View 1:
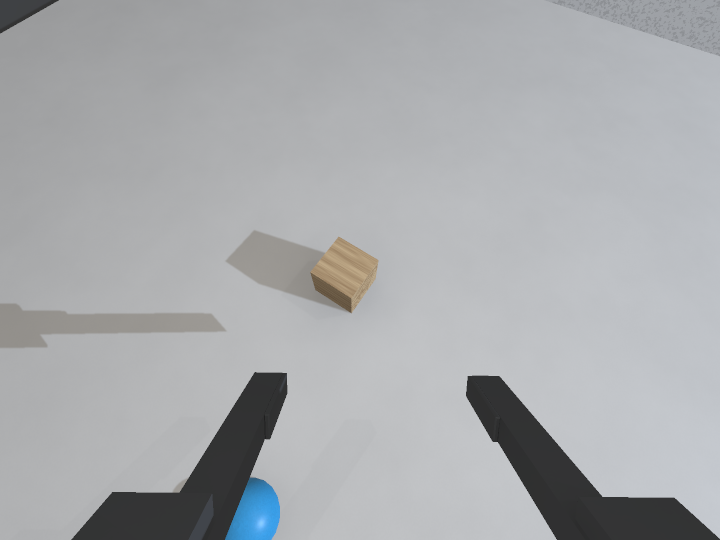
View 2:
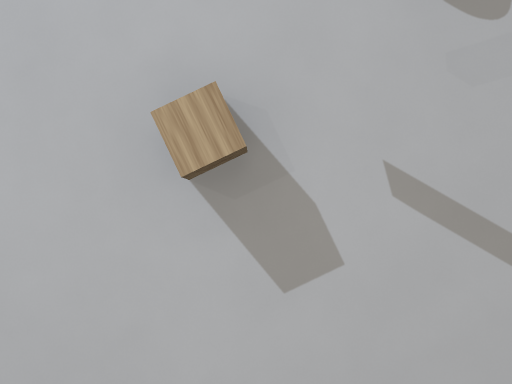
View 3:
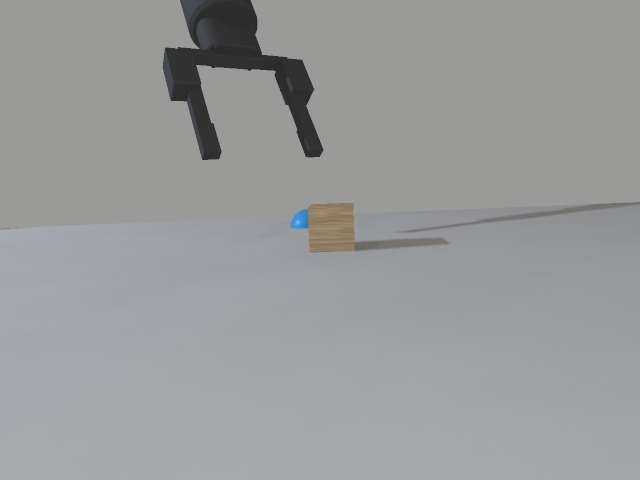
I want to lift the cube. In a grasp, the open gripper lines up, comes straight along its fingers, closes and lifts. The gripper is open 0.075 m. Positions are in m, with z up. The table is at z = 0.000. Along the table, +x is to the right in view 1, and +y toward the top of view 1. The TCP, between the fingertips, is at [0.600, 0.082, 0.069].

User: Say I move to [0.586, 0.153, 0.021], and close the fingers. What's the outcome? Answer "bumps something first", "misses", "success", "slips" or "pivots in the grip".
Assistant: success

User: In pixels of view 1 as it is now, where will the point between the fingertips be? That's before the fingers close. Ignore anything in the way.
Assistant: [348, 274]
